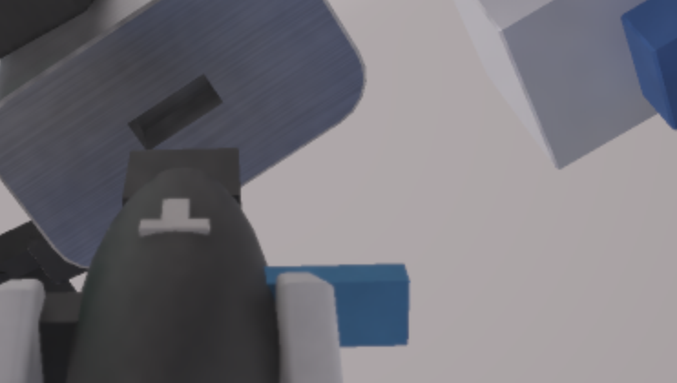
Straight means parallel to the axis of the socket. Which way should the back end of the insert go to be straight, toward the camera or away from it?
Toward the camera, by 2°.
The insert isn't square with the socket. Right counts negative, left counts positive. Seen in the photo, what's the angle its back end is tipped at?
7°
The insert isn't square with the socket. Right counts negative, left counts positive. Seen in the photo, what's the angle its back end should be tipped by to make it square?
-7°
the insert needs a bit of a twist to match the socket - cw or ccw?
ccw
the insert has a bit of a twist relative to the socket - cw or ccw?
cw
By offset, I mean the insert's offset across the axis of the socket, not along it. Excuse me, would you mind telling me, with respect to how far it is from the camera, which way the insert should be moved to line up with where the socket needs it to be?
Farther from the camera
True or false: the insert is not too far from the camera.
True
